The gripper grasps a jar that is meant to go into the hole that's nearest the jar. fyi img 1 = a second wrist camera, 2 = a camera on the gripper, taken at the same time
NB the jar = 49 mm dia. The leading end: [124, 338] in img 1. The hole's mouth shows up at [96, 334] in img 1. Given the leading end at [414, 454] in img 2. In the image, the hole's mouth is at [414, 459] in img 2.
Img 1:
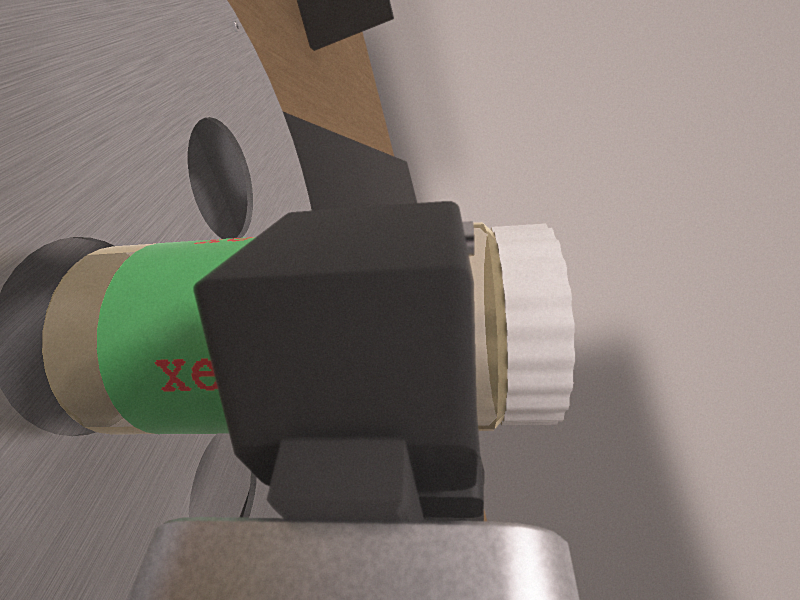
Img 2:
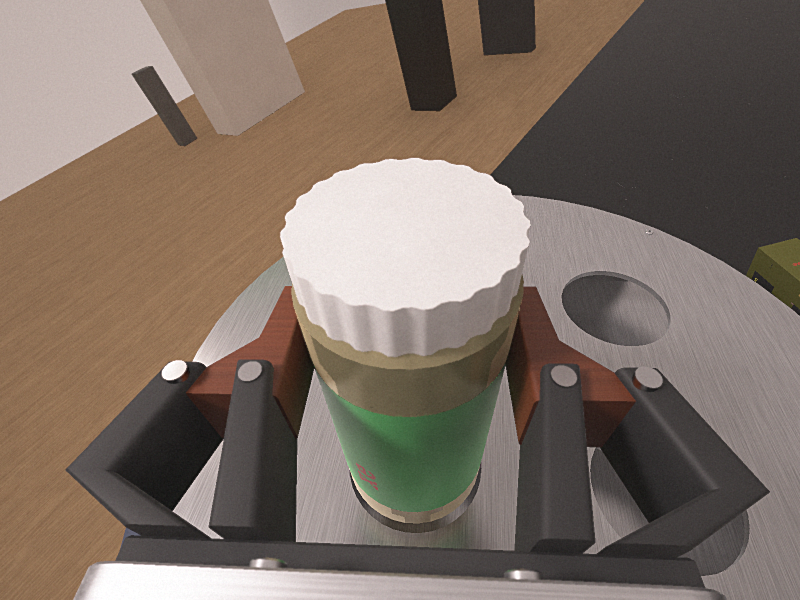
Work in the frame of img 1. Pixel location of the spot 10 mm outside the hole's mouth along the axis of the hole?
[129, 333]

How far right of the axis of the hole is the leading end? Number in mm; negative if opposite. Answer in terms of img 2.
0

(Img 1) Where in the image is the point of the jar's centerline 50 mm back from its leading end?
[304, 331]

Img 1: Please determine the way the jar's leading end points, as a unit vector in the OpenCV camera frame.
[-0.99, 0.05, 0.11]

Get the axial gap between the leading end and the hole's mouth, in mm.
9 mm

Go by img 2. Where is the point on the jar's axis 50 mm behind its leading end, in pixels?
[411, 385]

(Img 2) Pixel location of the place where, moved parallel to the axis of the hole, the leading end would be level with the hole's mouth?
[414, 464]

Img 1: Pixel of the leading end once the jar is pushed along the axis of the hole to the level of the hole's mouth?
[92, 339]

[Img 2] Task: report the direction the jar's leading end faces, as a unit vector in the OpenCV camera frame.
[0.04, 0.68, 0.73]

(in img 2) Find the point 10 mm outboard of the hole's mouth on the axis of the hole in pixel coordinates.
[414, 449]

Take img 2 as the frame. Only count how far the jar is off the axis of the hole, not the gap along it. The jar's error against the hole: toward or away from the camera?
Toward

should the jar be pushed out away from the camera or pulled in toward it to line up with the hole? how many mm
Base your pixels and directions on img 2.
pushed out away from the camera, 2 mm

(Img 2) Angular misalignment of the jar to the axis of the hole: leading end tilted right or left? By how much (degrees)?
0°

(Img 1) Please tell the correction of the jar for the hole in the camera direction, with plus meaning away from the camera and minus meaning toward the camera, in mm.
+1 mm
